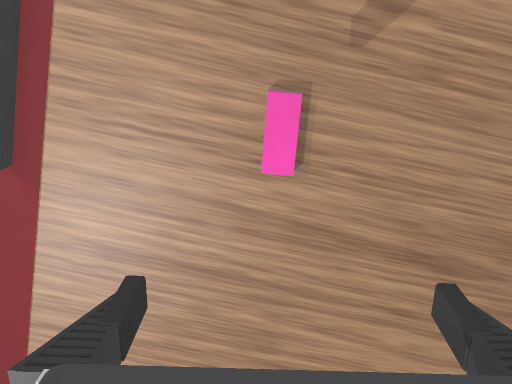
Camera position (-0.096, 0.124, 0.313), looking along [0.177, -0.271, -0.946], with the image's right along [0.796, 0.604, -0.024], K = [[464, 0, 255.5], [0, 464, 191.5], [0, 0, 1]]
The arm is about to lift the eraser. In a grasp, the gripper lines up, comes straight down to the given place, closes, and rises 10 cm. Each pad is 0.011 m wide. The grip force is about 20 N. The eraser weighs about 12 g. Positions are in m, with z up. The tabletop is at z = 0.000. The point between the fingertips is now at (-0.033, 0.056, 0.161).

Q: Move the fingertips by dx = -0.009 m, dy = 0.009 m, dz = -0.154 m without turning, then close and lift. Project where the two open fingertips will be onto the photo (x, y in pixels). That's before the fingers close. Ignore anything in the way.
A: (198, 157) and (355, 160)

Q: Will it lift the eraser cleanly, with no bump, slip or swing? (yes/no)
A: yes

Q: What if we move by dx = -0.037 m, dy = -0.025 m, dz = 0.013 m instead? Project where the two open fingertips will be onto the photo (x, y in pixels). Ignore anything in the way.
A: (11, 304) and (316, 312)

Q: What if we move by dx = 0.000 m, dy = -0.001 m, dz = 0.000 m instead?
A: (145, 294) and (430, 301)

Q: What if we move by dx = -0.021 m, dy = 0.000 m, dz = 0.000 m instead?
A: (99, 262) and (391, 268)

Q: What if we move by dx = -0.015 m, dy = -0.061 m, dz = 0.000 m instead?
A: (36, 375) and (299, 383)
